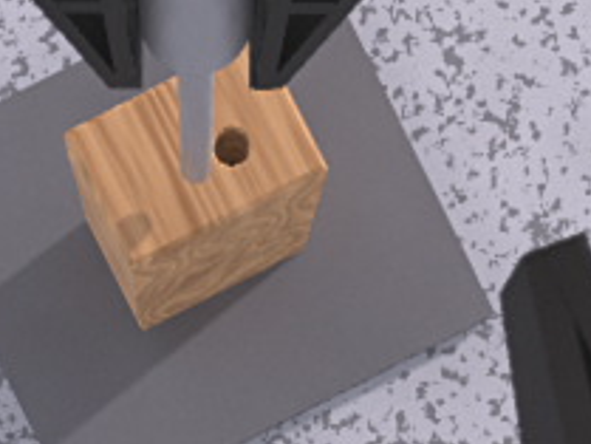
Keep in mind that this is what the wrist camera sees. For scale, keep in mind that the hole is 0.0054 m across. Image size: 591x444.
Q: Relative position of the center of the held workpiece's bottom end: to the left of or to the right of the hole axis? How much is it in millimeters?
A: 5 mm left
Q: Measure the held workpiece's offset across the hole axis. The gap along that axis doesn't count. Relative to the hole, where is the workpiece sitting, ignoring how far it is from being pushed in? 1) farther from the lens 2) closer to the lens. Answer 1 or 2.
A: 2
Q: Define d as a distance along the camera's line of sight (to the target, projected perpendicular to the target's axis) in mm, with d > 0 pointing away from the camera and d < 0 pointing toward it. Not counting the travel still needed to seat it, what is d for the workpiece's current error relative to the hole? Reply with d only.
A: -5
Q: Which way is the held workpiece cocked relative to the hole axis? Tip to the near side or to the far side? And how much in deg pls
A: 0°
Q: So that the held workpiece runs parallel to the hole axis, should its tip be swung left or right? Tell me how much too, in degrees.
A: 0°
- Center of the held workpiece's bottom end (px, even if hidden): [195, 169]
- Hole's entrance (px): [231, 147]
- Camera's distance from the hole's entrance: 18.4 cm
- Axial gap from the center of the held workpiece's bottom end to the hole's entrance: 5 mm
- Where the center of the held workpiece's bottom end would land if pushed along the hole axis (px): [195, 181]
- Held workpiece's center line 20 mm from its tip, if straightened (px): [195, 110]
